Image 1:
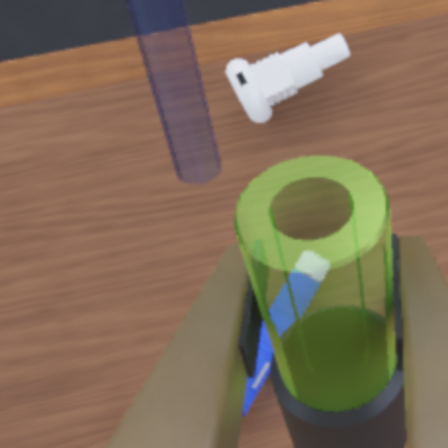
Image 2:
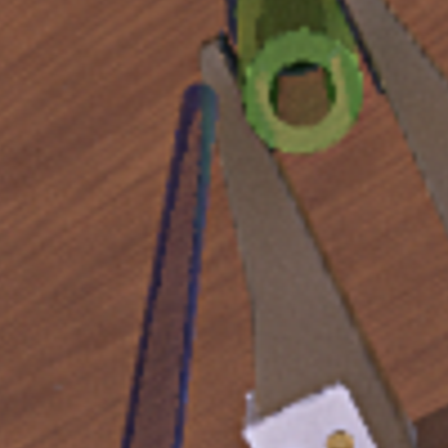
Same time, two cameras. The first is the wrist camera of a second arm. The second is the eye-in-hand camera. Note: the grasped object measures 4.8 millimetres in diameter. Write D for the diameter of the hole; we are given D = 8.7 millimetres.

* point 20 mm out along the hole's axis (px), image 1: (282, 42)
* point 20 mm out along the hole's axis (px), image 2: (311, 157)
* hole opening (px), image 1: (311, 207)
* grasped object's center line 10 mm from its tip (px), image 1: (178, 89)
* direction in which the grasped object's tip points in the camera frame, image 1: [0.00, 0.73, 0.69]

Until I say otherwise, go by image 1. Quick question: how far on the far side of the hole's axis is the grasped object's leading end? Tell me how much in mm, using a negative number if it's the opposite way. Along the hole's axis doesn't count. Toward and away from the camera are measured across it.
8.7
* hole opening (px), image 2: (302, 95)
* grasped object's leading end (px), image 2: (199, 101)
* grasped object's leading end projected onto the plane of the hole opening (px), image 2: (199, 100)

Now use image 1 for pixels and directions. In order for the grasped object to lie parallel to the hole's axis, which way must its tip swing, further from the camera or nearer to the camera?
further

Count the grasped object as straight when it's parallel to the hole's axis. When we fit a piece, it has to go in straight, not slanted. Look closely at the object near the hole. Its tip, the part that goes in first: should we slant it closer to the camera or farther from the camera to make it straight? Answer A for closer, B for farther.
B
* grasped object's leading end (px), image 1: (199, 170)
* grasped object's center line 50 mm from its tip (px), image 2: (182, 228)
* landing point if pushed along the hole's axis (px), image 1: (200, 172)

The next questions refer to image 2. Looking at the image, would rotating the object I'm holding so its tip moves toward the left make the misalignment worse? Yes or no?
No

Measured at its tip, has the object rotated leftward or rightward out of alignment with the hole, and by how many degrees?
Rightward, 1.7°
